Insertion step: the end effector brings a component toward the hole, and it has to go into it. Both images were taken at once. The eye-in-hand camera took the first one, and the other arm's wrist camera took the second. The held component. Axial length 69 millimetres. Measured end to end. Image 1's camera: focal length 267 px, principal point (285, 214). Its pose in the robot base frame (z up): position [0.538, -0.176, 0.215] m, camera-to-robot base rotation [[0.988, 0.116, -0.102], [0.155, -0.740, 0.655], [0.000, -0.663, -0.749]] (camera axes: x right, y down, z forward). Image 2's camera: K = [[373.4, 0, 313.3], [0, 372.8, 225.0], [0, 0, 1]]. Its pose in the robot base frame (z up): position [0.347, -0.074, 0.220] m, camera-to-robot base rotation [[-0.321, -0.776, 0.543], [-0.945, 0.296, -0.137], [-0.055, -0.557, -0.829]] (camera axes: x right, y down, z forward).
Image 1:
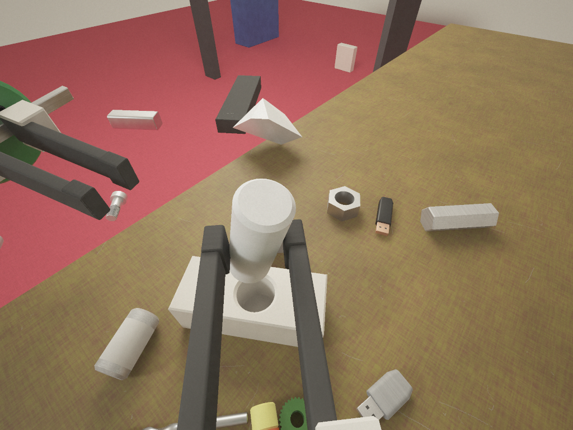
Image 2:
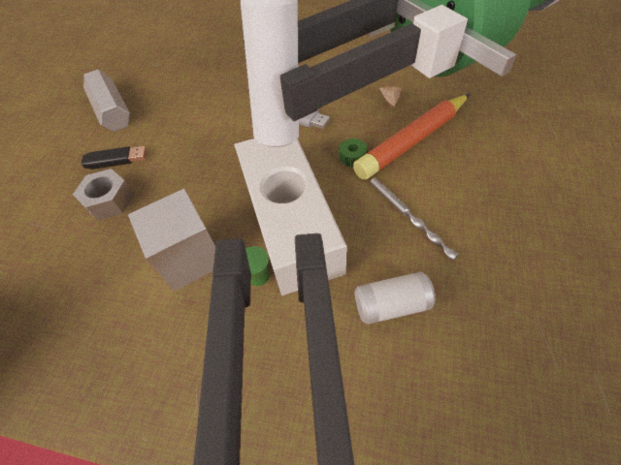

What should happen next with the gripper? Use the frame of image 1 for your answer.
Tilt the component's back end 9° left and 13° to the far side, pivoting on its tip. Then push it straight in.
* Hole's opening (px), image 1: (255, 292)
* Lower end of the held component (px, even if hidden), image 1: (249, 263)
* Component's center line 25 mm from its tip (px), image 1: (253, 247)
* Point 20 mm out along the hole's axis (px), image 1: (252, 278)
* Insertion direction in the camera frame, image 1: [0.00, 0.66, 0.75]
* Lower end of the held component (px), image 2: (276, 138)
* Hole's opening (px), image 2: (283, 184)
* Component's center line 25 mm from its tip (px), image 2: (274, 93)
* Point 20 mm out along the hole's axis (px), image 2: (279, 162)
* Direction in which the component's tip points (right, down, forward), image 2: [-0.01, 0.76, 0.65]
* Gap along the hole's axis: 39.7 mm
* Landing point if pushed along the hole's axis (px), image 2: (285, 184)
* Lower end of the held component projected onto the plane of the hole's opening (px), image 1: (255, 293)
